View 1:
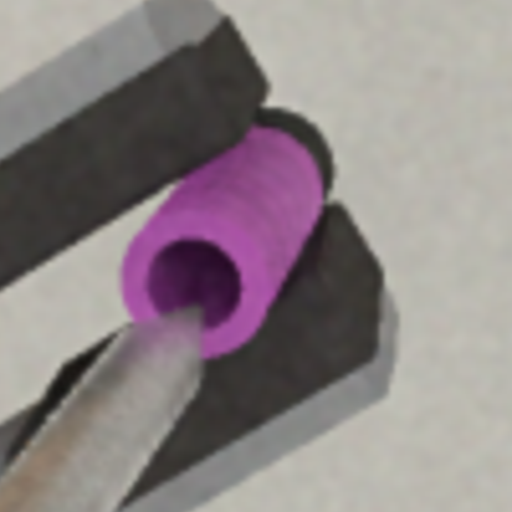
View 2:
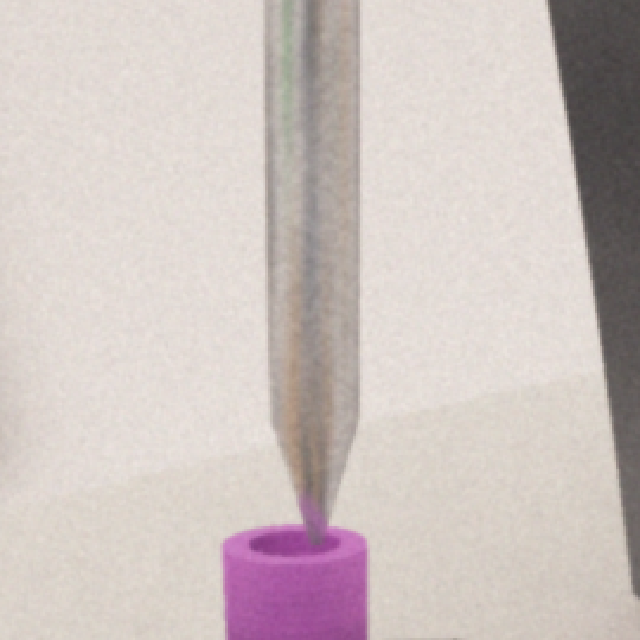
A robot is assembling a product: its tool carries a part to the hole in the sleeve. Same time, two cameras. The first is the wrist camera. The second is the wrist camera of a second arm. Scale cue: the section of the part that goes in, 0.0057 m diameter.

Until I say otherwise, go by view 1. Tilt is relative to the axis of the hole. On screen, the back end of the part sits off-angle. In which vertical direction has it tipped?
Down

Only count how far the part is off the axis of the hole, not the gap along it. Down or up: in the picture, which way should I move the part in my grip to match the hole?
up

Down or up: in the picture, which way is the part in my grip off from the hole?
down

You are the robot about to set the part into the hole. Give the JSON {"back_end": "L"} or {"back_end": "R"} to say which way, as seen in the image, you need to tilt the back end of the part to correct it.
{"back_end": "R"}

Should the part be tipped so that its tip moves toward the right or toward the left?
Its tip should move toward the left.

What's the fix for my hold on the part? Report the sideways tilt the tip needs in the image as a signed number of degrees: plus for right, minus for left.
-5°
